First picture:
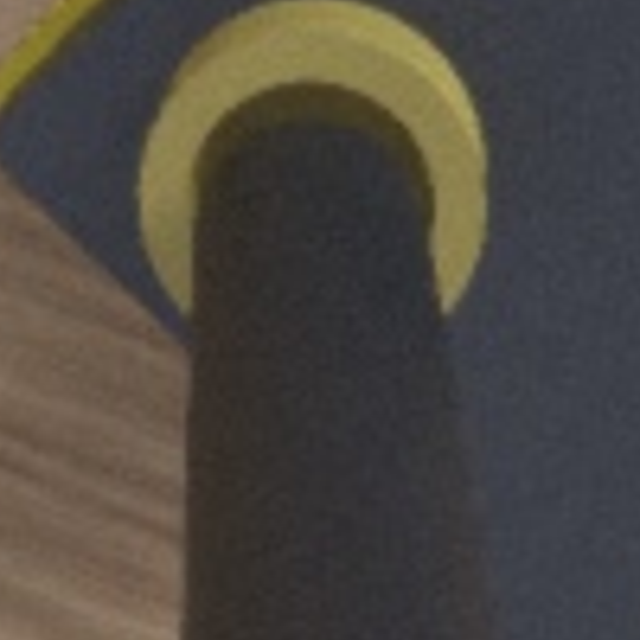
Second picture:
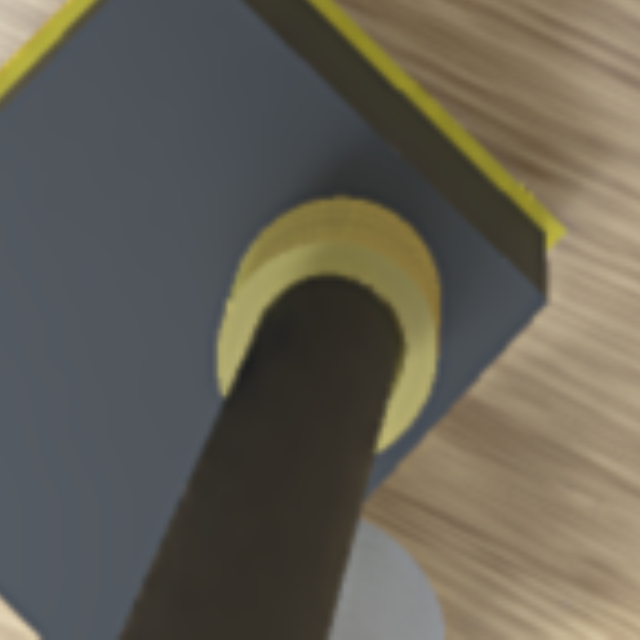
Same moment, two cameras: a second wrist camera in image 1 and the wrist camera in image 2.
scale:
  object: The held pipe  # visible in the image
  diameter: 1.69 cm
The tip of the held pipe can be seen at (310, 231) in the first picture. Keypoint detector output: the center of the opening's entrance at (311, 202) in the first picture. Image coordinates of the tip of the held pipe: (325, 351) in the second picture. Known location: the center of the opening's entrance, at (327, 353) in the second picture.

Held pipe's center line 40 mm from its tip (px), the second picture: (253, 559)
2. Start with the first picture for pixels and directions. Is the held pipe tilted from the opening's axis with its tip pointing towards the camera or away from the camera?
Towards
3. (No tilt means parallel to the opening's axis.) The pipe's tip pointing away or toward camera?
toward
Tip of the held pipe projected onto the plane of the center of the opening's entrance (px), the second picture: (327, 341)
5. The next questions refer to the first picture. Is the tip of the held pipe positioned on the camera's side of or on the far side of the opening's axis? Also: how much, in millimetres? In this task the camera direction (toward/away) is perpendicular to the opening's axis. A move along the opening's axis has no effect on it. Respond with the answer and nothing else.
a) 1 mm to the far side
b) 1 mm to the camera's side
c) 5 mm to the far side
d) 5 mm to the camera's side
a
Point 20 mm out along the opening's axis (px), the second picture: (308, 458)
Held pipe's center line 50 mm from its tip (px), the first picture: (333, 557)
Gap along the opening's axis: 2 mm
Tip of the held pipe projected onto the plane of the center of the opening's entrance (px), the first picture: (311, 222)
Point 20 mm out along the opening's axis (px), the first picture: (299, 290)
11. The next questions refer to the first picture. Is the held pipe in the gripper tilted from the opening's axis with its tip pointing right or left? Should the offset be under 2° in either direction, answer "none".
Left
